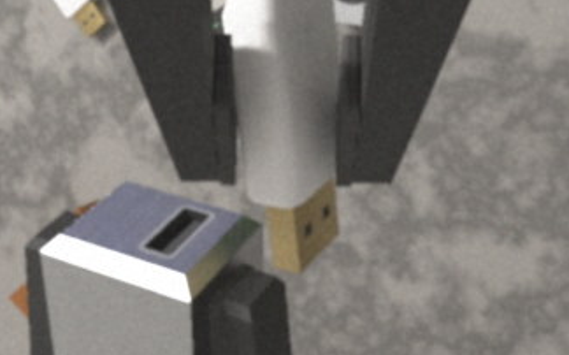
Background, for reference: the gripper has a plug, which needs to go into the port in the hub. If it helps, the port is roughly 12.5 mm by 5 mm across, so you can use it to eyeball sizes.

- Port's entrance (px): (177, 231)
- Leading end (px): (307, 251)
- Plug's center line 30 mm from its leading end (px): (286, 60)
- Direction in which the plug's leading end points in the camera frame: [0.11, 0.87, 0.48]
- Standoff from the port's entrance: 2.2 mm
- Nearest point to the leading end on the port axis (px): (176, 219)
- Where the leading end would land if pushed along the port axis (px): (307, 263)
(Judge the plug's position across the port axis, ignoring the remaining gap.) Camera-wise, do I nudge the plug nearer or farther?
farther
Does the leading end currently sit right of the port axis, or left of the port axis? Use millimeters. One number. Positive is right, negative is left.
19.5
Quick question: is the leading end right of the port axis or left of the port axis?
Right
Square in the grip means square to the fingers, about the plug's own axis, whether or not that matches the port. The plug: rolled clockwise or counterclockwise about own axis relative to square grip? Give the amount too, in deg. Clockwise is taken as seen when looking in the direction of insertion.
Clockwise, 31°
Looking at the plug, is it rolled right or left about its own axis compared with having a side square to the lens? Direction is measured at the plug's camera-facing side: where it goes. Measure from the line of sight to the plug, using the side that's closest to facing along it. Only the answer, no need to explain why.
Left
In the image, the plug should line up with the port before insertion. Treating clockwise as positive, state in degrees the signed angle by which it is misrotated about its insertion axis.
+4°
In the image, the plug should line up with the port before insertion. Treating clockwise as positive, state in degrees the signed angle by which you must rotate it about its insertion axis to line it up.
-4°
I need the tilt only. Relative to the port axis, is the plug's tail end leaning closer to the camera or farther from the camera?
Farther
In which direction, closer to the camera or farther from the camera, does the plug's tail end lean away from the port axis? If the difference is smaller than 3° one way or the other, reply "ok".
Farther
